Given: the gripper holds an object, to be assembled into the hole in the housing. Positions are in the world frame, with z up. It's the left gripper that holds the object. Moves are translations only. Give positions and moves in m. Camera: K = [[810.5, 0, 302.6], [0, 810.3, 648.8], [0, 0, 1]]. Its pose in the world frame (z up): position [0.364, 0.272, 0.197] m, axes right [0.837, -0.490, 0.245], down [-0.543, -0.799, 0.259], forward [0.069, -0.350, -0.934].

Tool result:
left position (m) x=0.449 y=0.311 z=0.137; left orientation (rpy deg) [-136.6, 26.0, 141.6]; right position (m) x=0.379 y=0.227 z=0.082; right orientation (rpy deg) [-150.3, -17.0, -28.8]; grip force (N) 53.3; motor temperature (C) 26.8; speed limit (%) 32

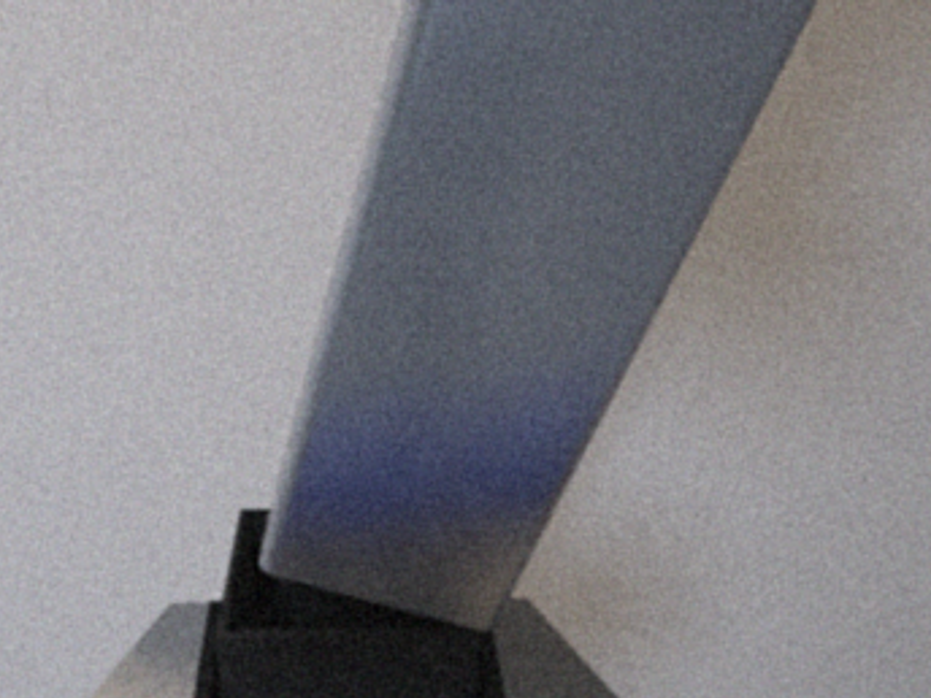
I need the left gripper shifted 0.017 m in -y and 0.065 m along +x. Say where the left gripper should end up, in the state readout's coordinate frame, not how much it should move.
x=0.514 y=0.294 z=0.137

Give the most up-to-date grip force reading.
53.3 N
